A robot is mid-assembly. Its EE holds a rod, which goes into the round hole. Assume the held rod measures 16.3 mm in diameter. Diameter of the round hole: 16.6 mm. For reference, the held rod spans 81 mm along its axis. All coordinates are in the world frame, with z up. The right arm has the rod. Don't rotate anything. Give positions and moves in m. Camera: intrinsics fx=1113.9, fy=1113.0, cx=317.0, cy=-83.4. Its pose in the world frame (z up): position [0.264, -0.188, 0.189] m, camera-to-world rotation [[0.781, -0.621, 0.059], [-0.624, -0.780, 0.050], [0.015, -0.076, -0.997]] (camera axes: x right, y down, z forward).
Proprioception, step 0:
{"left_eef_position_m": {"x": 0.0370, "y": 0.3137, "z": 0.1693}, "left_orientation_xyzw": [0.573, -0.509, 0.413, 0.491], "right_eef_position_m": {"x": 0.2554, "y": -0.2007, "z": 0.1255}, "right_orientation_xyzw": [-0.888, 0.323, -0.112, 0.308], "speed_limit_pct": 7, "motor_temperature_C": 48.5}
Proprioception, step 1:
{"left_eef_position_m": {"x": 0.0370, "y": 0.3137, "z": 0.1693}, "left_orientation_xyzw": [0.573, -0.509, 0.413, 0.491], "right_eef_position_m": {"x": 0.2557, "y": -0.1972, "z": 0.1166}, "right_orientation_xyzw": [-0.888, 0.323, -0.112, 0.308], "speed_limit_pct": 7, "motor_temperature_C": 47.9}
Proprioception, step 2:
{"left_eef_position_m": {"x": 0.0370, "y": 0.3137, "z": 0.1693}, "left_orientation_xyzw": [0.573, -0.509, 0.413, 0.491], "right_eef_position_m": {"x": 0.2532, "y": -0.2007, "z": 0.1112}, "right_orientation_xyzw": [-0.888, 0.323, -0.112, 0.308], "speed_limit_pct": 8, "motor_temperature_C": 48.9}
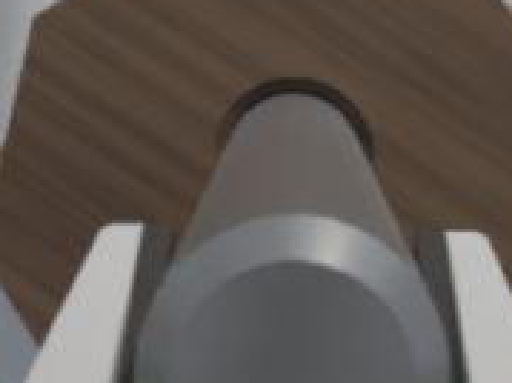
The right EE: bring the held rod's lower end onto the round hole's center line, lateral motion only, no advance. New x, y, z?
{"x": 0.2533, "y": -0.2006, "z": 0.1112}

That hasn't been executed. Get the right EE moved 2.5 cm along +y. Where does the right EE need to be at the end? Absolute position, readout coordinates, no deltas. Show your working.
Now at {"x": 0.2532, "y": -0.2007, "z": 0.1112}
Move by {"x": 0.0000, "y": 0.0250, "z": 0.0000}
x: 0.2532 + 0.0000 = 0.2532
y: -0.2007 + 0.0250 = -0.1757
z: 0.1112 + 0.0000 = 0.1112
Final answer: {"x": 0.2532, "y": -0.1757, "z": 0.1112}
